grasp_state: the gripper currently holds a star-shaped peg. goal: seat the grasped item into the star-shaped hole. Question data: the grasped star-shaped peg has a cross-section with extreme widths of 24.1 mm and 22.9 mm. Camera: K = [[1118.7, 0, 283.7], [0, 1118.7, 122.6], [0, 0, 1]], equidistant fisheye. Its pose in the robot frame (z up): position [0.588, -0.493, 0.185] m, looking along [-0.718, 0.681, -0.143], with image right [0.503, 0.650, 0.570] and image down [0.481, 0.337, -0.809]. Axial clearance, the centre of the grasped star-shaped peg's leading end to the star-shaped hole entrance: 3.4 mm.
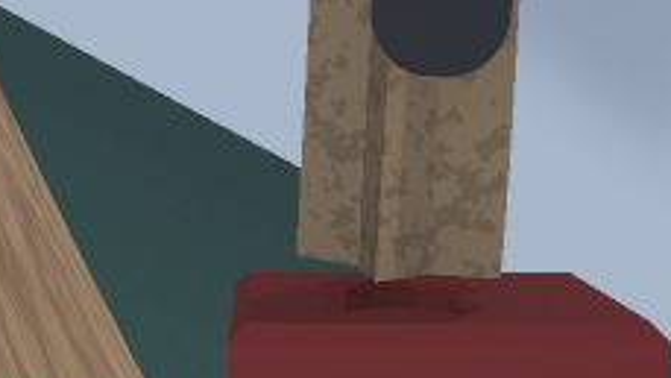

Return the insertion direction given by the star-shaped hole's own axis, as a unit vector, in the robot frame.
[0.45, 0.35, -0.82]
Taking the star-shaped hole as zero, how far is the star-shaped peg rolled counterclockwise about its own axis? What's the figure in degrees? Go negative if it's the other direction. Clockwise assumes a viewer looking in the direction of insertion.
+15
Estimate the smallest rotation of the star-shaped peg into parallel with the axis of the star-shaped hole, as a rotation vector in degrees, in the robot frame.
[0, -3, -2]
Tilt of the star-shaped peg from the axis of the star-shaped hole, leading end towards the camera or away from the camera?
away
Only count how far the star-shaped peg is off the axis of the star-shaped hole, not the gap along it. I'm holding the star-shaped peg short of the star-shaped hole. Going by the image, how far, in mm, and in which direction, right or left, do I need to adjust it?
2.0 mm, left
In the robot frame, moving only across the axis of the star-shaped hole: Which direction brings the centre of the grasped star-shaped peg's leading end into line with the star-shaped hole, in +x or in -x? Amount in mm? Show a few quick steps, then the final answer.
Move right ≈ -2.0 mm, along [0.59, 0.58, 0.56]
Move away from the camera ≈ -4.0 mm, along [-0.68, 0.73, -0.06]
x: -2.0 × 0.59 + -4.0 × -0.68 = 1.5 mm
Final answer: 1.5 mm +x
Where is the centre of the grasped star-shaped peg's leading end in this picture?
(405, 261)
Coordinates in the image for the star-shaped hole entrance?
(386, 295)
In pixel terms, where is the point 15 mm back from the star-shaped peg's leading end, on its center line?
(413, 132)
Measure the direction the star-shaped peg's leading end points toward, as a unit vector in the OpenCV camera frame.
[-0.05, 1.00, 0.09]
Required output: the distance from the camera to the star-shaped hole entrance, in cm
12.8 cm
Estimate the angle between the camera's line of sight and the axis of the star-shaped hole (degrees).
79
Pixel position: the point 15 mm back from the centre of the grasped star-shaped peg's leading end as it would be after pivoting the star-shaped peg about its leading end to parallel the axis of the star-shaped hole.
(408, 132)
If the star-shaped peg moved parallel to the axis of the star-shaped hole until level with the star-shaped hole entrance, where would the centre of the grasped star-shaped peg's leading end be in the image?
(404, 289)
